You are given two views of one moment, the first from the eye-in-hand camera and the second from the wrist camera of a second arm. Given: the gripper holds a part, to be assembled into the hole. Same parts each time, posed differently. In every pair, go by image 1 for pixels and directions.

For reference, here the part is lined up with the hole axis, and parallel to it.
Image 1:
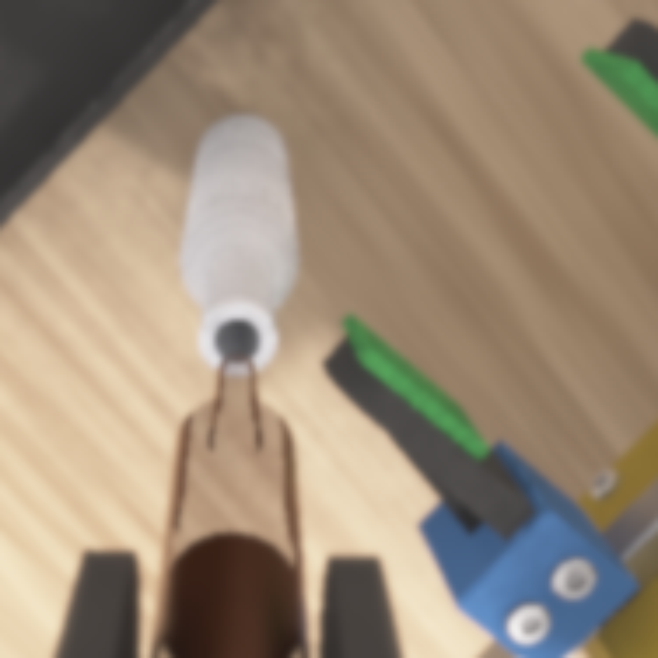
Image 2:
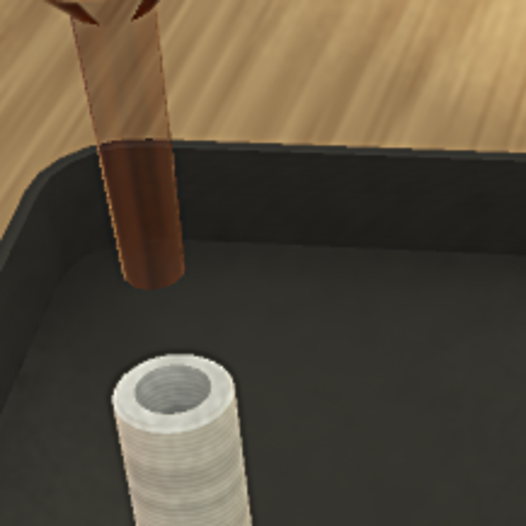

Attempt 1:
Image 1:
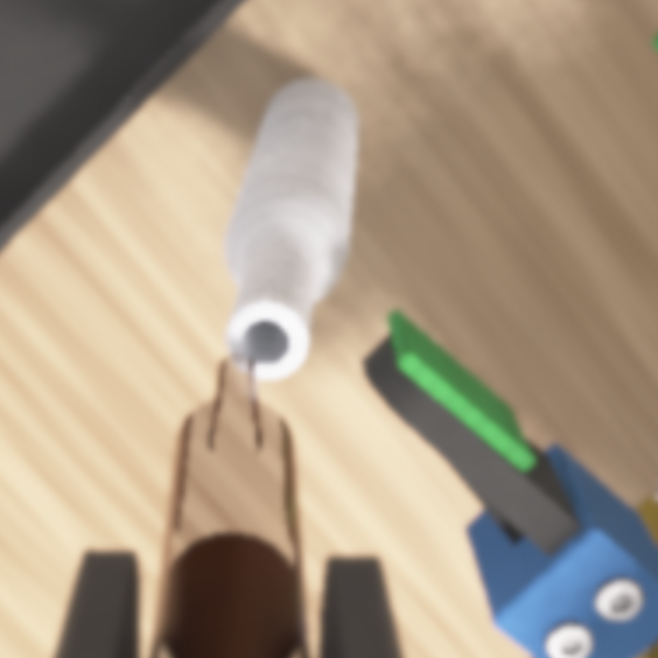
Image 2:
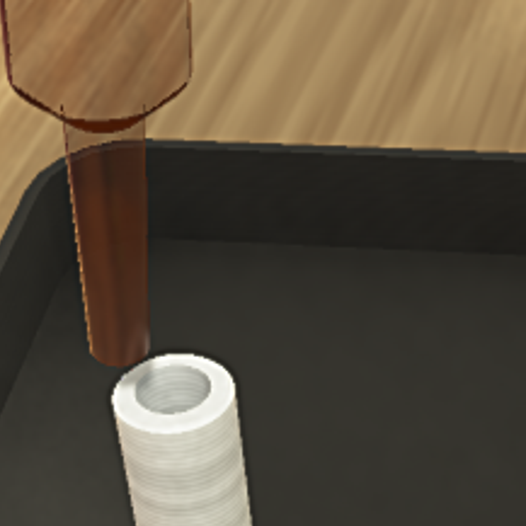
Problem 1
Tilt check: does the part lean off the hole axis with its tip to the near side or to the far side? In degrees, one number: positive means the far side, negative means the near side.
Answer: 4
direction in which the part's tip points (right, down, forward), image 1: [0.02, -0.43, 0.90]
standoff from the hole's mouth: 3 mm
